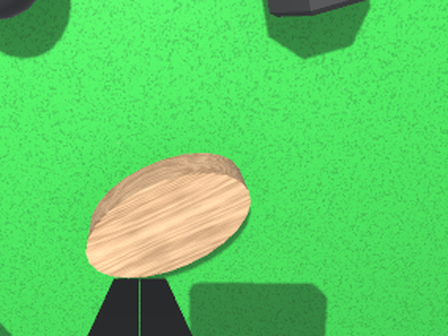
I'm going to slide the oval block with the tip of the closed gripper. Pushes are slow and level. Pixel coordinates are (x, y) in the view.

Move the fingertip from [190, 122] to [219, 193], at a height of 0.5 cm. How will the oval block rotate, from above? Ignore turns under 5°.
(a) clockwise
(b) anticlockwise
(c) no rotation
a
